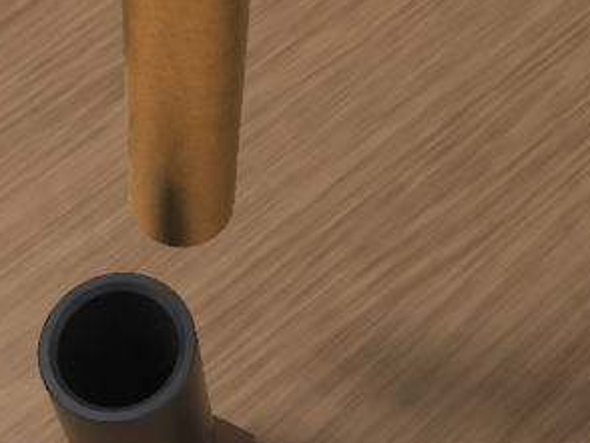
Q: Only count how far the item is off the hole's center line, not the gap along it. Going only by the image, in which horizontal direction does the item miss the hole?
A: Rightward

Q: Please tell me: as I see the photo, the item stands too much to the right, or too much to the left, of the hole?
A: Too much to the right

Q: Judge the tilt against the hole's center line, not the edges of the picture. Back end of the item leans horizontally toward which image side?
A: Right

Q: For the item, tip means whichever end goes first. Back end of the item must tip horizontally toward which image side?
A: Left

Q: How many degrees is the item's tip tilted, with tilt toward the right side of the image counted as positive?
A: -5°

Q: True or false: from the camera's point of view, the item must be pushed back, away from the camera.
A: False

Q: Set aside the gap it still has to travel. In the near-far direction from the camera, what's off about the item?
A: It's too far from the camera.

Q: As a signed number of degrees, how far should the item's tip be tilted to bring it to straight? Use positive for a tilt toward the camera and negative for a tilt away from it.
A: +2°

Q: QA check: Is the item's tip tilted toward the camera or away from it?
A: The tip is tilted 2° away from the camera.

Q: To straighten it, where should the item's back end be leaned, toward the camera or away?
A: It should be leaned away from the camera.
